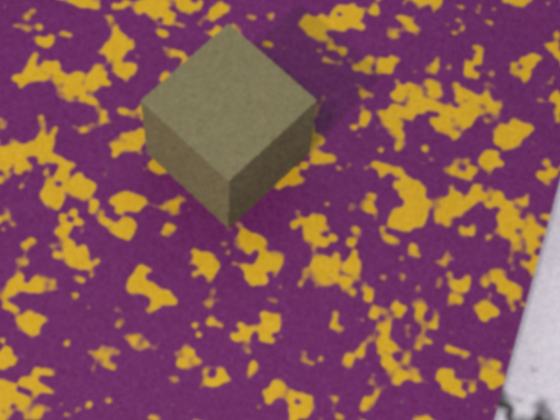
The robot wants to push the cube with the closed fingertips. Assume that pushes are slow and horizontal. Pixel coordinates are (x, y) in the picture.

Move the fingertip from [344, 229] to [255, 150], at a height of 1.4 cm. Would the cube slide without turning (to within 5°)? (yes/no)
yes
